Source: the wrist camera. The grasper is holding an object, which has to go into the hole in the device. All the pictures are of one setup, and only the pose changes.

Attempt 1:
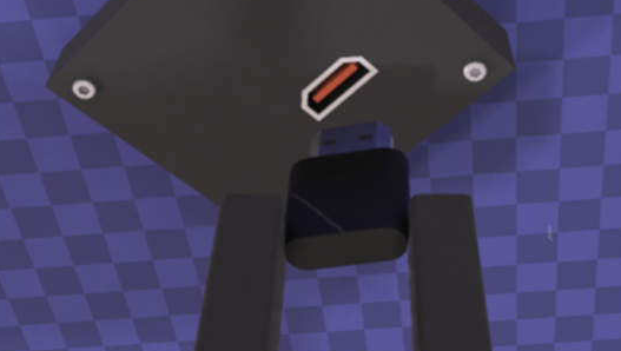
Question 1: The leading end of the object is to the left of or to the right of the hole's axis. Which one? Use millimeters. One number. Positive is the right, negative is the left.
3.2

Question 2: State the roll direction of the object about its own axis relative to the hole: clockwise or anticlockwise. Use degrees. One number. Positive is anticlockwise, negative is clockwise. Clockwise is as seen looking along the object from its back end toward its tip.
-34

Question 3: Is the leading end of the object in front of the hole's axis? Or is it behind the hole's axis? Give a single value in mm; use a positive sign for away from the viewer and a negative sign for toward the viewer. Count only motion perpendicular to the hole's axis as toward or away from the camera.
-4.0

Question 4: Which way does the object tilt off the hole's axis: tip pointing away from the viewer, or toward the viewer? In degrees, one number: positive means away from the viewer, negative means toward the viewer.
-2

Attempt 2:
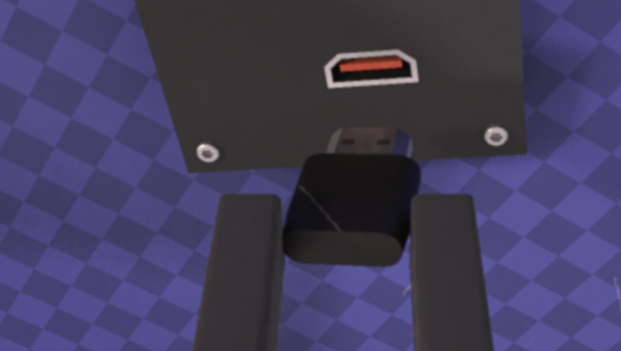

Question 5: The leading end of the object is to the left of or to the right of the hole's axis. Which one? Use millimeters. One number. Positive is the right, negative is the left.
1.7

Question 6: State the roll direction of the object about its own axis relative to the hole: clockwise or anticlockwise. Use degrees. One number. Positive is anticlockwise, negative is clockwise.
-1

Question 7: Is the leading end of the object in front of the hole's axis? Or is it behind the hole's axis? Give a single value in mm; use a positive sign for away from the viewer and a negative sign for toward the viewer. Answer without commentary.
5.8

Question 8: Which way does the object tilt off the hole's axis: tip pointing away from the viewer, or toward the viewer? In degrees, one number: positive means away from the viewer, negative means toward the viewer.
-1

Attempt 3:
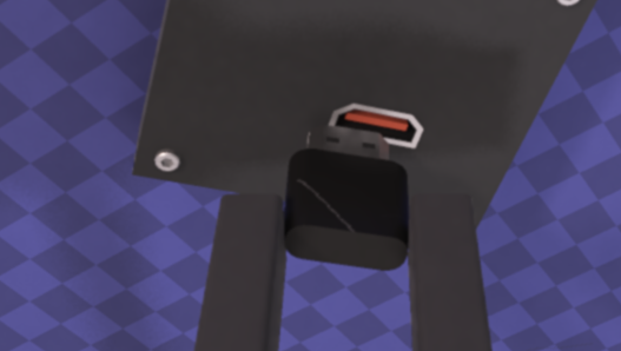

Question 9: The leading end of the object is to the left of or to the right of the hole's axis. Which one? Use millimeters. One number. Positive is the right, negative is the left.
-5.2

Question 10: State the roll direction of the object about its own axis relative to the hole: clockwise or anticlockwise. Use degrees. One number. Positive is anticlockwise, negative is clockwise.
6

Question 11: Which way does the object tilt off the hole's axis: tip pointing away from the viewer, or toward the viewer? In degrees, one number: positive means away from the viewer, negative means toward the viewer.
3

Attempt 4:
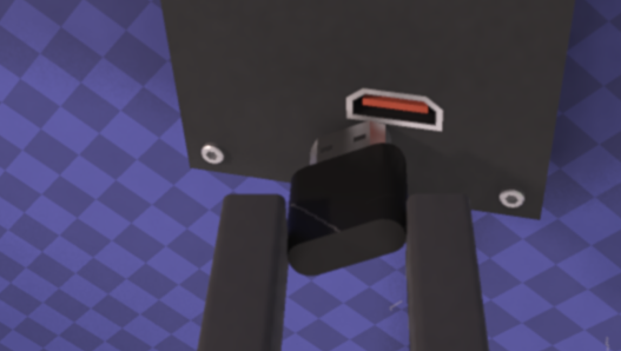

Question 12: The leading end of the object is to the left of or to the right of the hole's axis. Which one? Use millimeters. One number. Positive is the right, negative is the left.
-5.9

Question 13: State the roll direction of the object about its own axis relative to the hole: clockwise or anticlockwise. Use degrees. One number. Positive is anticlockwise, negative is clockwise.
23

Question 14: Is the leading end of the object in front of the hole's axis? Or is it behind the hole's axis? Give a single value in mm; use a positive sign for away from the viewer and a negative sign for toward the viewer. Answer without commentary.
8.2

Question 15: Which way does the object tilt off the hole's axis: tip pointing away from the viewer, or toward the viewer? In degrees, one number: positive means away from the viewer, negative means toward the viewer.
8
